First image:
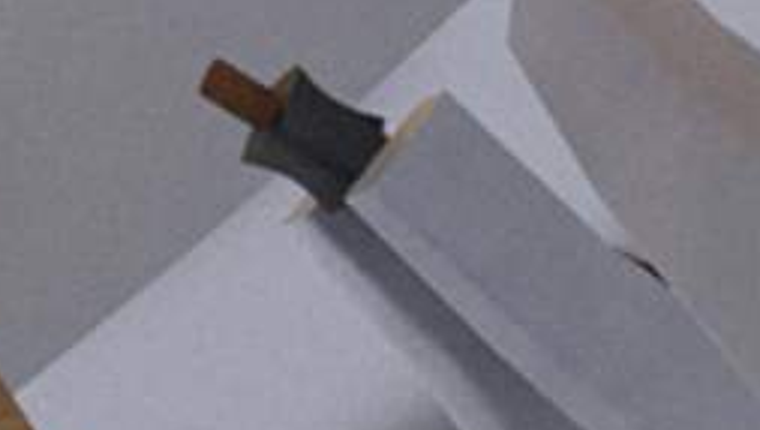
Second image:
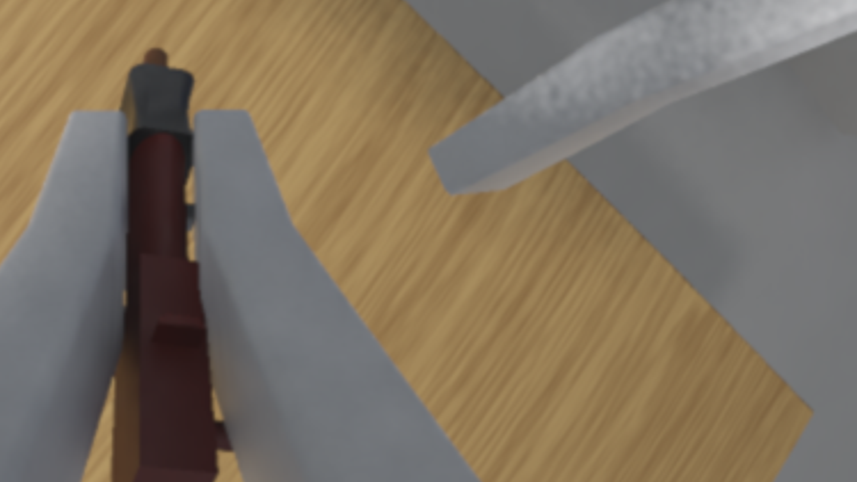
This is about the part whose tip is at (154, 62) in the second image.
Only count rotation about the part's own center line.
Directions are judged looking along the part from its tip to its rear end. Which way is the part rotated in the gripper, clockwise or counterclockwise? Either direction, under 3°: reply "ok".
Counterclockwise

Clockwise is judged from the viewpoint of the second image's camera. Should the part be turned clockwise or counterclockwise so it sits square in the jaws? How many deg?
Counterclockwise, 12.6°

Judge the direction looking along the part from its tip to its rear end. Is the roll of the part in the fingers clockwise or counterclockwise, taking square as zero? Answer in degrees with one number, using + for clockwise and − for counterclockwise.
-12.6

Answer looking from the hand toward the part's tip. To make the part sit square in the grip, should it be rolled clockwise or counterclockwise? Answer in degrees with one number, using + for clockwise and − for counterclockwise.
-12.6
